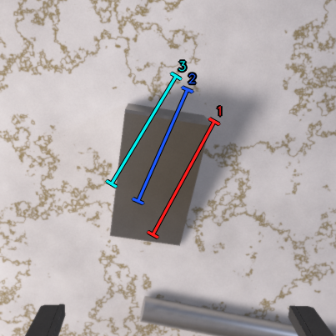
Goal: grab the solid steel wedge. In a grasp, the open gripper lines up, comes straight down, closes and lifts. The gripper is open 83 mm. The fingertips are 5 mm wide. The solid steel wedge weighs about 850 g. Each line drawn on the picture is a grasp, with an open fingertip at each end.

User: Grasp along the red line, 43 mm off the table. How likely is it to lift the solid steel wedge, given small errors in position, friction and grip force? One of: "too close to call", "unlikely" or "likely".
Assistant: unlikely
